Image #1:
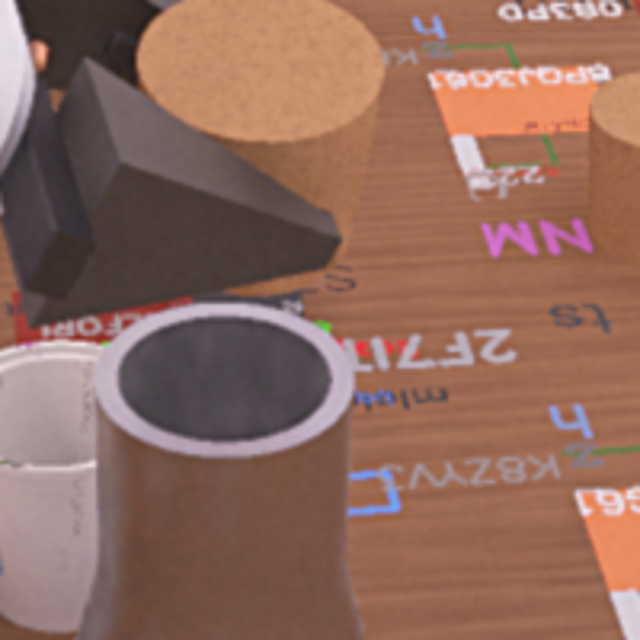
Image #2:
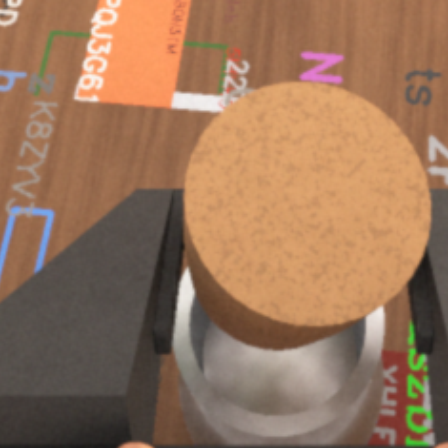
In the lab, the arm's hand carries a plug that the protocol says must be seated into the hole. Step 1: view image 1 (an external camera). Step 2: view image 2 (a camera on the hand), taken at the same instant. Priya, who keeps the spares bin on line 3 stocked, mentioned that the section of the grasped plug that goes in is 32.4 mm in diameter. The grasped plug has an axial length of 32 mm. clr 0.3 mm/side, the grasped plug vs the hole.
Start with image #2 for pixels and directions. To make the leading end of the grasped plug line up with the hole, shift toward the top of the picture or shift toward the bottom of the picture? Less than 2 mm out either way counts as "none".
down
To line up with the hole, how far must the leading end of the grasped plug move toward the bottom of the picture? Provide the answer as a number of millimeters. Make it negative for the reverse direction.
3.8
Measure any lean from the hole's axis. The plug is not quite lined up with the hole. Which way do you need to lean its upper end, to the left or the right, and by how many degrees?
To the left, 9°
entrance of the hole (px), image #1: (224, 377)
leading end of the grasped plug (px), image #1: (251, 228)
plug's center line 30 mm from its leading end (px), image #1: (260, 70)
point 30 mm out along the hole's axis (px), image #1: (226, 211)
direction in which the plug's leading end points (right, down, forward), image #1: [-0.09, 0.73, 0.68]
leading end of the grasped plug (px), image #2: (275, 258)
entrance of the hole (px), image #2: (277, 319)
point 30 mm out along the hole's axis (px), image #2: (275, 276)
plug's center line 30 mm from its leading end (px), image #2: (307, 199)
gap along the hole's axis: 26.5 mm
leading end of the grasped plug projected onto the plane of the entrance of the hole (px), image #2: (278, 298)
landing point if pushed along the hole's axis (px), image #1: (248, 374)
